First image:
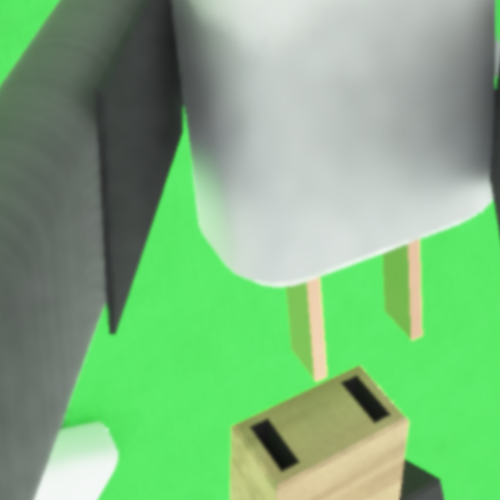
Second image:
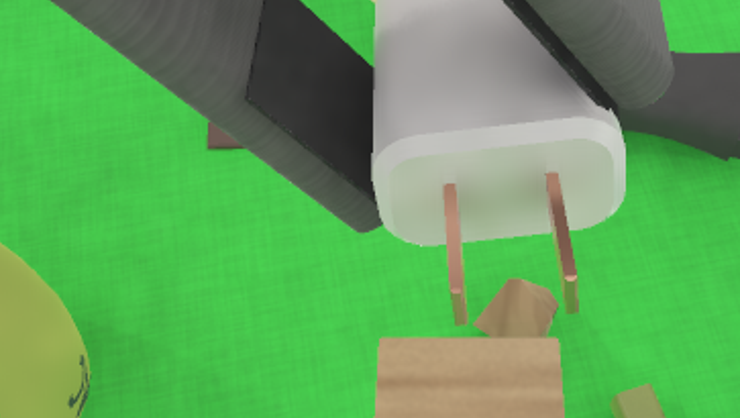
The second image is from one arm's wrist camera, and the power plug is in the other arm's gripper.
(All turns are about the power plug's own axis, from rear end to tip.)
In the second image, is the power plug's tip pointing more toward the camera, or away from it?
Toward

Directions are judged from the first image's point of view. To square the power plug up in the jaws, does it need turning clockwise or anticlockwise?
Clockwise

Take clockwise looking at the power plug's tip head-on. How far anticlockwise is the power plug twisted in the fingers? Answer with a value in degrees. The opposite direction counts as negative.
-30

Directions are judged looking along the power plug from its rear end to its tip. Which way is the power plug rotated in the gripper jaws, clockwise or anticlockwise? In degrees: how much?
30° anticlockwise

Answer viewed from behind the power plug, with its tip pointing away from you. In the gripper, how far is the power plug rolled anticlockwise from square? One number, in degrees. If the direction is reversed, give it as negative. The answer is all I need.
30
